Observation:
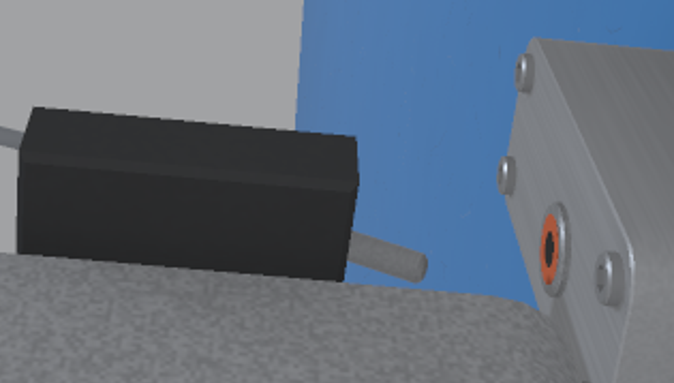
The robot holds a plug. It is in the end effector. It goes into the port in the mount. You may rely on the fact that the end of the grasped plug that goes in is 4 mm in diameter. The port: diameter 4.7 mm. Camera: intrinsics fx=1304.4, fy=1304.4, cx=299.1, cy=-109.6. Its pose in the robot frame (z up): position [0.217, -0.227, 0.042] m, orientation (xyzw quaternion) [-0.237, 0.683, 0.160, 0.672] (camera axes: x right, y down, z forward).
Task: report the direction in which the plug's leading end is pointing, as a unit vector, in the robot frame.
[-0.40, -0.12, -0.91]
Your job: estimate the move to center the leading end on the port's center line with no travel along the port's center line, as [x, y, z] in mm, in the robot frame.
[2.7, -3.0, 0.0]
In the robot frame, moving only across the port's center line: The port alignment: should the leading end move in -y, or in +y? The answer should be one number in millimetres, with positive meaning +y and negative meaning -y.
-3.0
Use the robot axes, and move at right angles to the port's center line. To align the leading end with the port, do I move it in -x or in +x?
+x
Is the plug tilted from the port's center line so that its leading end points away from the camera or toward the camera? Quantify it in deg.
toward, 21.6°
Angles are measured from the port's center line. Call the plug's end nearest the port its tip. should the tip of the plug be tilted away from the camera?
yes
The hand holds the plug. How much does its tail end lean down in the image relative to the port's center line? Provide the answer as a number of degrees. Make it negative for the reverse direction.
-12.2
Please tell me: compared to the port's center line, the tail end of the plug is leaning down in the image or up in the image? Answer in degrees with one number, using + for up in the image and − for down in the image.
12.2
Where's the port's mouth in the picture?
[549, 249]
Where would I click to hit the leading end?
[424, 270]
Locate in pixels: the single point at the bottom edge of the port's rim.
[548, 267]
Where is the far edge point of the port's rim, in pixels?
[545, 249]
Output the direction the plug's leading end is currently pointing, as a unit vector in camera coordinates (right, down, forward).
[0.91, 0.20, -0.36]
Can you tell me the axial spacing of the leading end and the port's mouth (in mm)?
16.2 mm
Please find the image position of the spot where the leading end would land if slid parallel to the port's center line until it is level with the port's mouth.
[547, 281]
